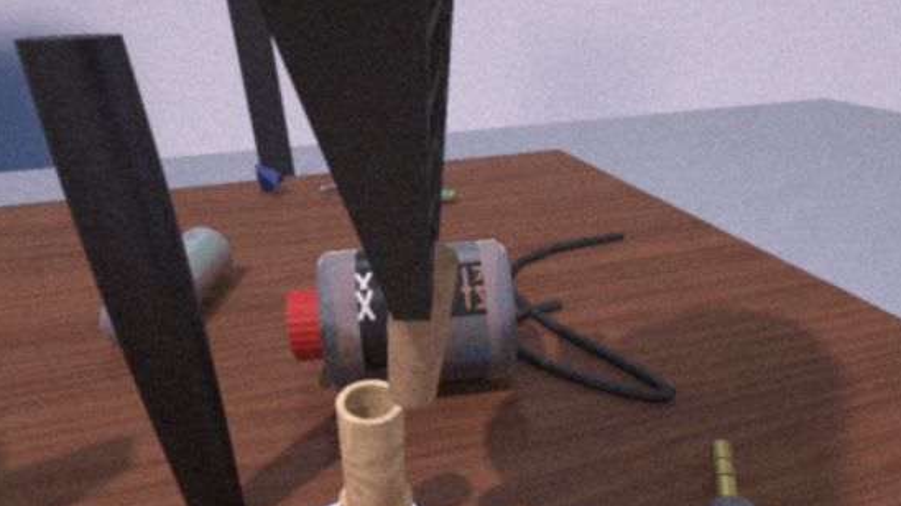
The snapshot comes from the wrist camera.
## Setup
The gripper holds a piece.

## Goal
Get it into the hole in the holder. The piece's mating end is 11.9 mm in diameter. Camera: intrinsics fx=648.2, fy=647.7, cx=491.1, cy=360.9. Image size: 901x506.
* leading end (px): (412, 392)
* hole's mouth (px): (370, 401)
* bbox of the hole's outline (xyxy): [343, 384, 396, 419]
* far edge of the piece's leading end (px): (410, 376)
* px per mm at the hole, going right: 4.3
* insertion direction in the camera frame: [-0.07, 0.78, 0.62]
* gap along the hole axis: 10 mm
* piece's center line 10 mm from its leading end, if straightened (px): (411, 356)
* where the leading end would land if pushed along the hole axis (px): (412, 426)

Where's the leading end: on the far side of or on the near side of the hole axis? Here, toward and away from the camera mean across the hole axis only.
near side

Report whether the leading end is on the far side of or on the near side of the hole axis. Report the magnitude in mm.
9 mm to the near side

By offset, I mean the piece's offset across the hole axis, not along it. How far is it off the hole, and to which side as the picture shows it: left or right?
9 mm to the right

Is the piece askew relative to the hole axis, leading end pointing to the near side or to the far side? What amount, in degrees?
2° to the far side
